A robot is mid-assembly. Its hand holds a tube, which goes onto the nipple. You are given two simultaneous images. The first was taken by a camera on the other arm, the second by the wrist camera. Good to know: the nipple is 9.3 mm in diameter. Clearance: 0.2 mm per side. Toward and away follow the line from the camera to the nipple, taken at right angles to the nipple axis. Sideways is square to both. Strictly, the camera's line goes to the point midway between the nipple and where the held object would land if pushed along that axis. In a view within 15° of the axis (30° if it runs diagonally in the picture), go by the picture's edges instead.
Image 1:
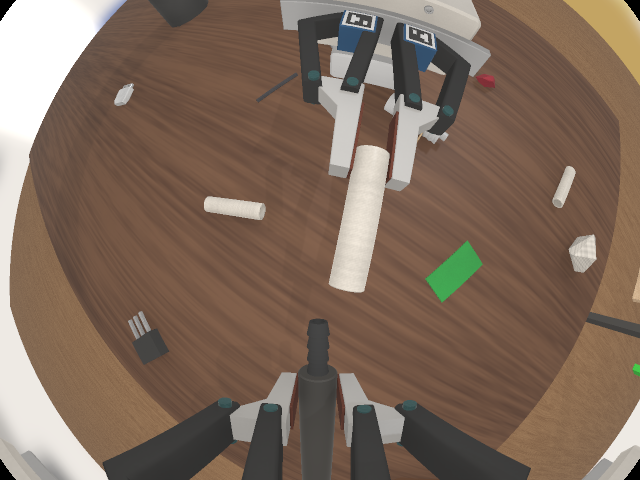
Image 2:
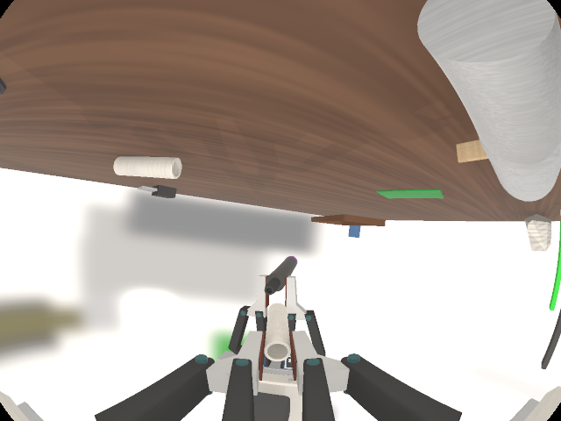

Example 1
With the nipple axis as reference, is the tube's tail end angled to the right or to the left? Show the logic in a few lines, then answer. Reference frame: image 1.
Leading end at (346, 287)
30 mm back along its center line: (363, 202)
If it were straight, that would be at (347, 201)
The difference has a component of 16.1 px to the right
At about 2.86 px/mm, that's 16.1 / 2.86 = 5.6 mm
Its tail end leans asin(5.6 / 30) = 11° that way, so its leading end points to the left
=> Right

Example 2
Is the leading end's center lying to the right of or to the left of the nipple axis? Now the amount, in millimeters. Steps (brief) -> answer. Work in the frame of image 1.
Leading end at (346, 287), nipple at (318, 321)
Gap along the axis ≈ 15.6 mm
Pushed straight on, it lands at (344, 329)
Its miss has a component of 26.6 px to the right
Scale that way ≈ 2.66 px/mm
Offset = 26.6 / 2.66 = 10.0 mm
=> 10.0 mm right

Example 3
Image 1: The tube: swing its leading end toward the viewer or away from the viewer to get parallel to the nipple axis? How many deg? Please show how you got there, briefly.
If it were straight, the tube would be seen about 80° from end-on
It's seen about 80° from end-on
Its tail end leans 80 - 80 = 0°
=> 0°

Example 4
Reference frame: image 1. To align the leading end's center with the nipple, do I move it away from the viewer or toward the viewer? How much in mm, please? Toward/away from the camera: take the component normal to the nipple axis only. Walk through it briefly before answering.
Image 1: leading end at (346, 287), nipple at (318, 321)
Image 2: leading end at (277, 310), nipple at (269, 290)
Let g be the gap along the axis, d the offset away from image 1's camera, and s the offset to the right in image 1
s ≈ 10.0 mm
In image 1 it looks 11.8 mm out along the axis: 0.95 g + 0.31 d - 0.02 s = 11.8
In image 2 it looks 7.8 mm out along the axis: 0.37 g - 0.78 d - 0.51 s = 7.8
Solving: g = 15.6 mm, d = -9.1 mm
=> 9.1 mm away
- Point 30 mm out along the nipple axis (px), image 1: (319, 245)
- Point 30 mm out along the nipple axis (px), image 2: (258, 304)
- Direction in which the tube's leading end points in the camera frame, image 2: [-0.01, 0.04, 1.00]
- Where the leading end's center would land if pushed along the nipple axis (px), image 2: (281, 303)
